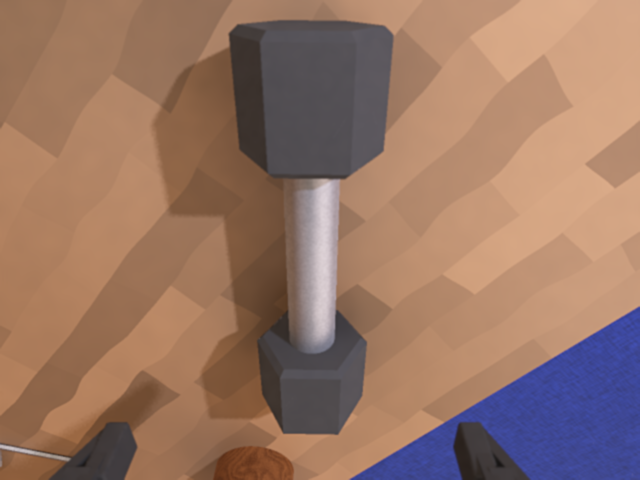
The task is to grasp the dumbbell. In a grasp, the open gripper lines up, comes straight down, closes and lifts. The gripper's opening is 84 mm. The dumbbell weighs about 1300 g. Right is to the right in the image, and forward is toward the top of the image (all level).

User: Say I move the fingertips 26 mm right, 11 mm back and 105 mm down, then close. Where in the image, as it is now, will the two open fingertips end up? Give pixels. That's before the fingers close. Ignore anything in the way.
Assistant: (276, 253) and (449, 251)

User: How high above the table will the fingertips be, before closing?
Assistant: 20 mm

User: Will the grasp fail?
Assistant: No.
